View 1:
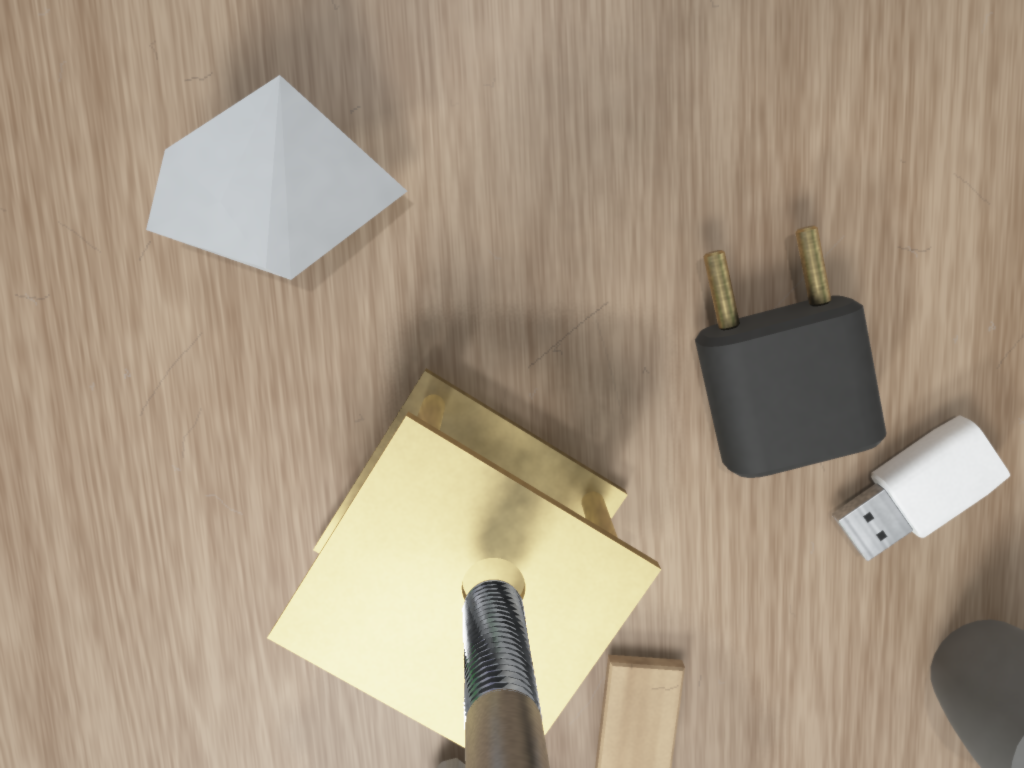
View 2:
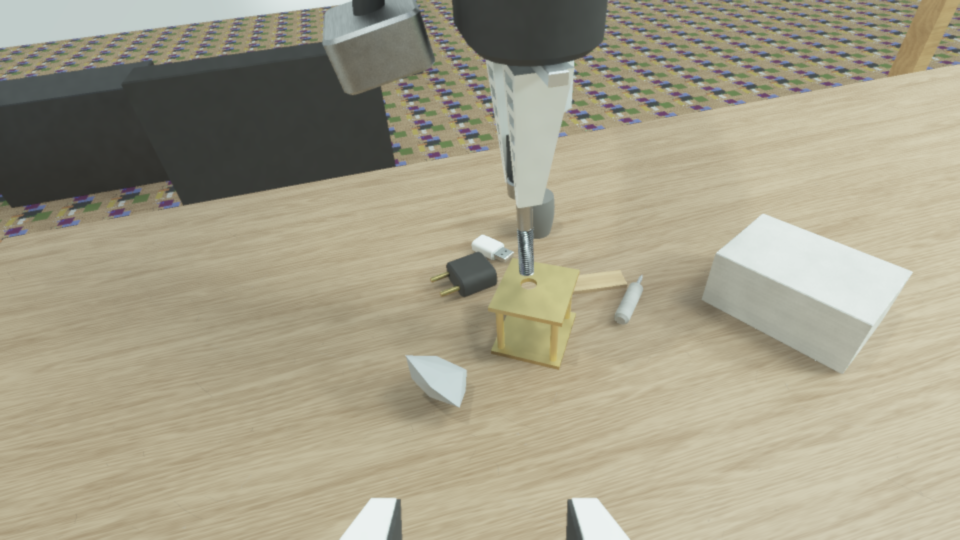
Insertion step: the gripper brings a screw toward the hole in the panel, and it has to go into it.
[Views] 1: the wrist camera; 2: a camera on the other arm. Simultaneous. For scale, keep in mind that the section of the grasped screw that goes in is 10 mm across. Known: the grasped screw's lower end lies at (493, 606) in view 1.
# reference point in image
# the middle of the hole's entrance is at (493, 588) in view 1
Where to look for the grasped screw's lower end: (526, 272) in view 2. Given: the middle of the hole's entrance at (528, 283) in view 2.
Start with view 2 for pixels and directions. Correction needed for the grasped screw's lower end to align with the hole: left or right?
right

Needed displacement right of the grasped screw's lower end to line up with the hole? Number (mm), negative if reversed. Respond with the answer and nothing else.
1.4

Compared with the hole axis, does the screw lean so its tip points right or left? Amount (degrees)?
1 degree right

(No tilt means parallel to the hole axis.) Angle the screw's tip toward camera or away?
away

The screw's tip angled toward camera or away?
toward

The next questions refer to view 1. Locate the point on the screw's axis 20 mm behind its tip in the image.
(498, 666)

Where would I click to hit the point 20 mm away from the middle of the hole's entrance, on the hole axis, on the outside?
(493, 642)

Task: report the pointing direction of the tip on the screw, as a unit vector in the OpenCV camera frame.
[-0.06, -0.19, 0.98]

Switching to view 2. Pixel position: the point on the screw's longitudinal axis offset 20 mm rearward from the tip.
(525, 246)

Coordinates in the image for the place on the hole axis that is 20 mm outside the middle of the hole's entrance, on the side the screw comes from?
(528, 260)

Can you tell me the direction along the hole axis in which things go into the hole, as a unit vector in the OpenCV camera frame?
[0.06, 0.76, 0.64]

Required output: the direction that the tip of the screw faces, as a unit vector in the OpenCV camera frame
[0.08, 0.79, 0.61]

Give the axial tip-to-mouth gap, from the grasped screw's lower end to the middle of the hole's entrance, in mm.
10.4

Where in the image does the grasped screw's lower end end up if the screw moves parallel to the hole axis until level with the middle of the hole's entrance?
(526, 284)

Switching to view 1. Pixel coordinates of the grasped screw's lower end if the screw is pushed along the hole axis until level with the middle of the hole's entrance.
(493, 580)
